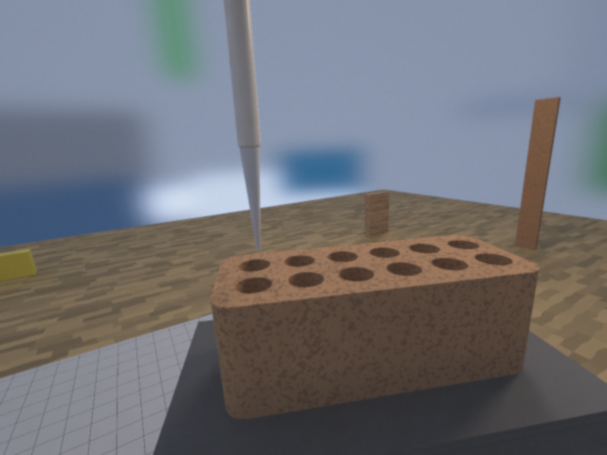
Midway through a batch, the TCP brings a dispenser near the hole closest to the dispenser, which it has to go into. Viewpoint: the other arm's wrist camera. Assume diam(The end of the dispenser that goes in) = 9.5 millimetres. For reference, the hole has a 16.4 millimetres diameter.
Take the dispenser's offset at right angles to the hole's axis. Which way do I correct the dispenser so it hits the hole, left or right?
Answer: left
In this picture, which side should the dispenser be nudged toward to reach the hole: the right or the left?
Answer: It should be nudged toward the left.
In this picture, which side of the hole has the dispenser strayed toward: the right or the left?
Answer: It has strayed toward the right.
